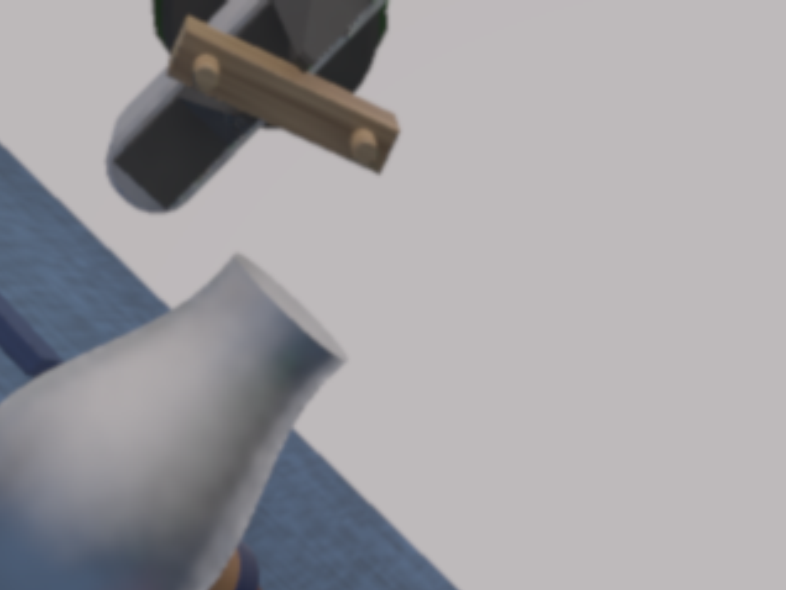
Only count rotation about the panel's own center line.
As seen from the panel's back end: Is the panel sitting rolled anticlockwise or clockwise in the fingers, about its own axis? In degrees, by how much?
Clockwise, 19.5°
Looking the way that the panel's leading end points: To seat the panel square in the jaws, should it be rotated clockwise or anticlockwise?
Anticlockwise
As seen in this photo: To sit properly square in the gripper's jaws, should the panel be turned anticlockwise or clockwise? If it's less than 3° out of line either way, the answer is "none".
Clockwise
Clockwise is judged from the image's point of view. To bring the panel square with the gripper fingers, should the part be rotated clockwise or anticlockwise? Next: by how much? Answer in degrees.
Clockwise, 19.5°
